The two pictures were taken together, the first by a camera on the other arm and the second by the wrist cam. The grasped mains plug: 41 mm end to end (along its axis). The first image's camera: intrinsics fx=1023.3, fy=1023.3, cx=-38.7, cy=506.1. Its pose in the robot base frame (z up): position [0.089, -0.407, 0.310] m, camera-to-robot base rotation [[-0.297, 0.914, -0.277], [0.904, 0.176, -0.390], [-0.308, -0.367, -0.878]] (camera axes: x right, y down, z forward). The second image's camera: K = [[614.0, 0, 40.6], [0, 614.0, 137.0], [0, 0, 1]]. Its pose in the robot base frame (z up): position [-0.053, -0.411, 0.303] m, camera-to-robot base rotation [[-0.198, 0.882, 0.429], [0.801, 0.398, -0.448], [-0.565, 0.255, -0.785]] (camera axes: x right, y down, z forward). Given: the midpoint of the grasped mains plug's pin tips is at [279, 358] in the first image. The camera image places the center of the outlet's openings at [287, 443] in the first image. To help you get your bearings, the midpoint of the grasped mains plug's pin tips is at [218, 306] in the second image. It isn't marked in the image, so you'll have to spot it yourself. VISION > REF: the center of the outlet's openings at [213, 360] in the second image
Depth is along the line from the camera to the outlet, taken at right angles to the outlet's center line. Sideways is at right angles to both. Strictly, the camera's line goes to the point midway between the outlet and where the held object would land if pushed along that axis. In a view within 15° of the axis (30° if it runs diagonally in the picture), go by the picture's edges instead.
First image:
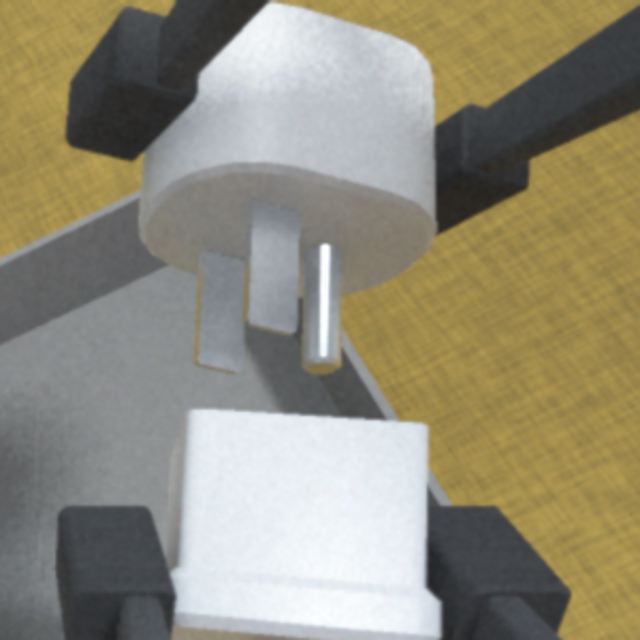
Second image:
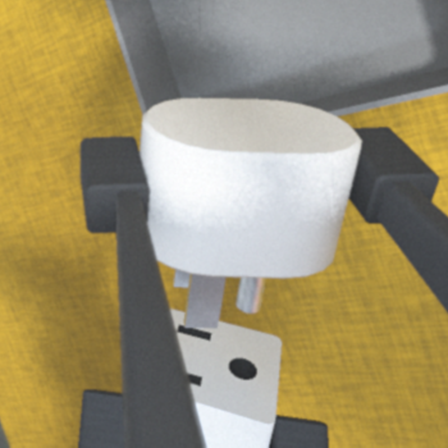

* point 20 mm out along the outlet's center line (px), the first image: [294, 287]
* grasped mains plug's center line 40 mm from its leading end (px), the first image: [287, 89]
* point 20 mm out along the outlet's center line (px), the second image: [225, 287]
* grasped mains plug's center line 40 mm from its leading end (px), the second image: [247, 126]
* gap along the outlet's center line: 12 mm
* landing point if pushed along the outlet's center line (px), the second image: [212, 347]
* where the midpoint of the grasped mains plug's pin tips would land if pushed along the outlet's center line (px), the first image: [275, 450]
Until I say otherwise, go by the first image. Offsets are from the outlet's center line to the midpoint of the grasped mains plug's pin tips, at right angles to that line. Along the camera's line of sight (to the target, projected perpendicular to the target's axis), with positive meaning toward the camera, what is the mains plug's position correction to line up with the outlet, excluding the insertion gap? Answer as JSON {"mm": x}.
{"mm": 3}
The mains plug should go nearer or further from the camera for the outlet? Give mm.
Nearer, 3 mm.
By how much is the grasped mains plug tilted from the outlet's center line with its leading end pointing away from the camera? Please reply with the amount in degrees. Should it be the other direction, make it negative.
-5
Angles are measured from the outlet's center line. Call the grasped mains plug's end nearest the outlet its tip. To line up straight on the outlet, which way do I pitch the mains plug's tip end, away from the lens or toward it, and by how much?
Away from the lens, 5°
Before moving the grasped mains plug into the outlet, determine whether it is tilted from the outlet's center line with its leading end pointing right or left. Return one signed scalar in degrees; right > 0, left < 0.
1
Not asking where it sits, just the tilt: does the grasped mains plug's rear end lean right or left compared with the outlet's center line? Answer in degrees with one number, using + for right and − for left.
-1
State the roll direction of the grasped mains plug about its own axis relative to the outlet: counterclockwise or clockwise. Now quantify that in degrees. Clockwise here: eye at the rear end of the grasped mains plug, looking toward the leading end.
counterclockwise, 20°
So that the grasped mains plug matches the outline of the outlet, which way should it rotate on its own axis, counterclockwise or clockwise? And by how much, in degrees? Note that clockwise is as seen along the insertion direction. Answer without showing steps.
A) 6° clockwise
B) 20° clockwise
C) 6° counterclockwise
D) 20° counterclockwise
B
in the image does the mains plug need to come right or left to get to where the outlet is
right
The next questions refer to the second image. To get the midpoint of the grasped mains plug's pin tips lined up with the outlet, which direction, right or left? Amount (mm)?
right, 1 mm
